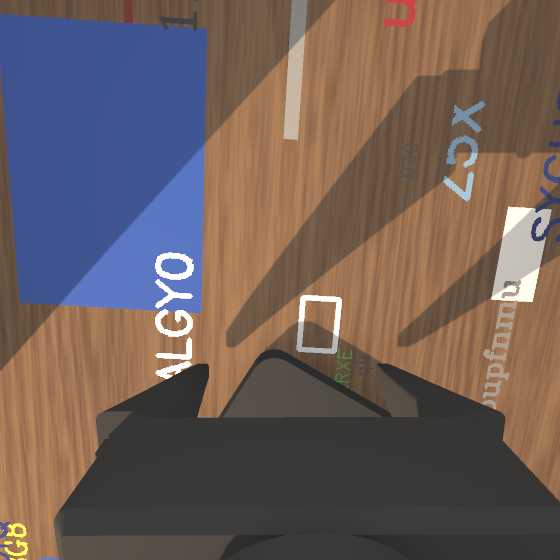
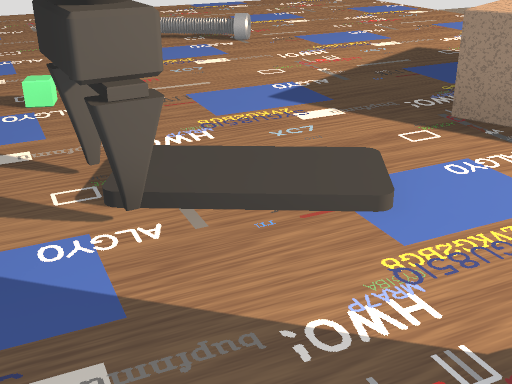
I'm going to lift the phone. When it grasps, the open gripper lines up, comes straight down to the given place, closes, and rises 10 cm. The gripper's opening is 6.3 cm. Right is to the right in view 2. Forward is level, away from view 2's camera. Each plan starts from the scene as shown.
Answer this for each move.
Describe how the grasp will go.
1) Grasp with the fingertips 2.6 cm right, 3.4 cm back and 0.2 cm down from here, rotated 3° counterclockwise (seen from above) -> A finger hits the phone on the way in.
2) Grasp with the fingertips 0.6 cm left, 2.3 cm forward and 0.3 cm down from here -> A finger hits the phone on the way in.
